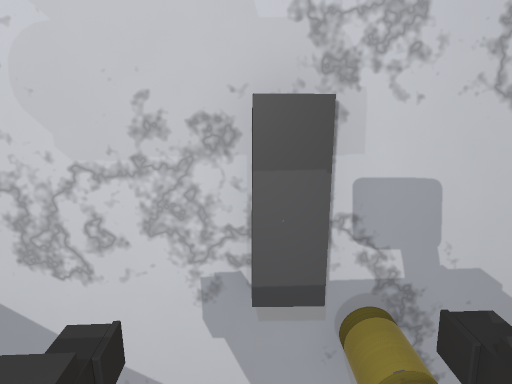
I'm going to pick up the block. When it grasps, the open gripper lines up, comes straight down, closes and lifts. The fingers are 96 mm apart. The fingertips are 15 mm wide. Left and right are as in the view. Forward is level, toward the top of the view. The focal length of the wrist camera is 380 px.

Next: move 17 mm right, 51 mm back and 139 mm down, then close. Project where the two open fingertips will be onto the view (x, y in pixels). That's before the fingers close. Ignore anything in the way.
(215, 283) and (353, 279)

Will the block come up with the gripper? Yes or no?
Yes
